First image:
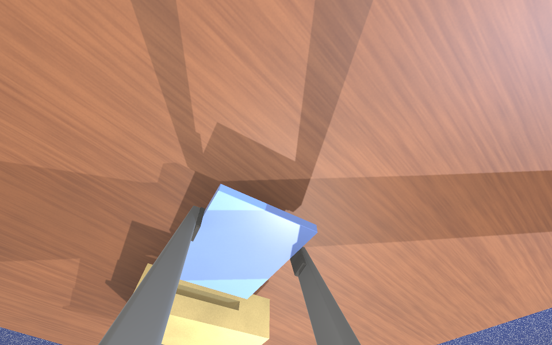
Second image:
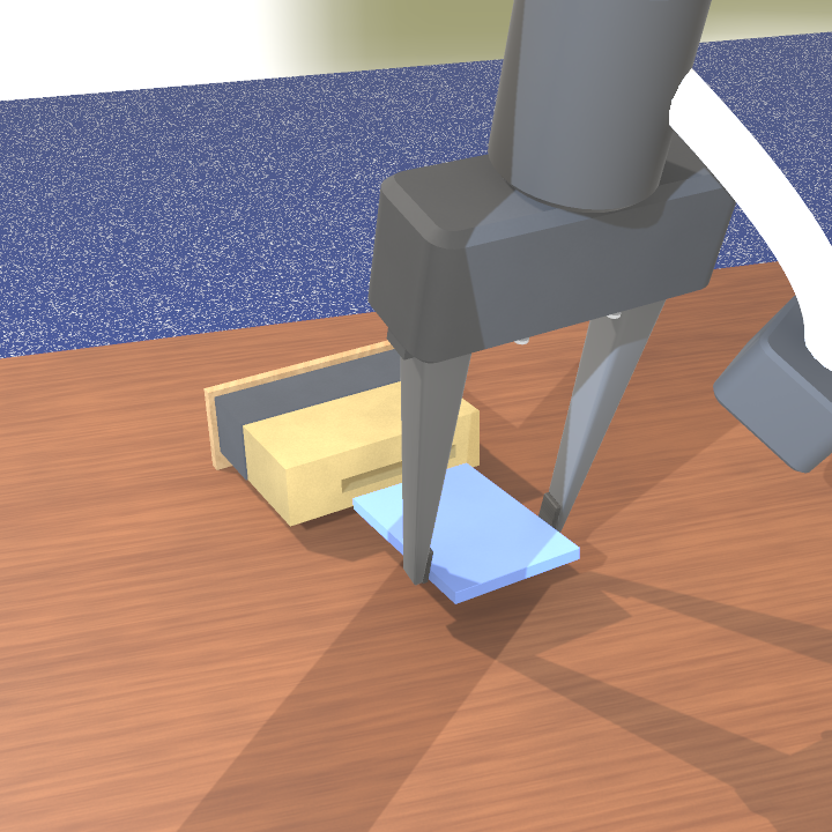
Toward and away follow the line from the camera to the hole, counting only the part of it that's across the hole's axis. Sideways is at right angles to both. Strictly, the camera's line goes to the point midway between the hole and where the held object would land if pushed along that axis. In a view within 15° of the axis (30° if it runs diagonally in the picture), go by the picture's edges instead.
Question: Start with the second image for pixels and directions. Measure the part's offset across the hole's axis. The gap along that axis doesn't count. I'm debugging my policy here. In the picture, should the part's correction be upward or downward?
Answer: Upward
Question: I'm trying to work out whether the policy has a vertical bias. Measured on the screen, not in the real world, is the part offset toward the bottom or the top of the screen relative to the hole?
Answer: Bottom
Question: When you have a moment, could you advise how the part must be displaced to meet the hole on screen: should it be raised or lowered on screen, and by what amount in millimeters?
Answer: Raised, 2 mm
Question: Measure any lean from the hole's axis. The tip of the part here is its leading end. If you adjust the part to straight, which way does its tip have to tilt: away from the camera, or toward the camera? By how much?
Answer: Toward the camera, 3 degrees
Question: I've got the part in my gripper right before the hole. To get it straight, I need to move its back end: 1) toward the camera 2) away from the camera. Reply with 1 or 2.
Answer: 2
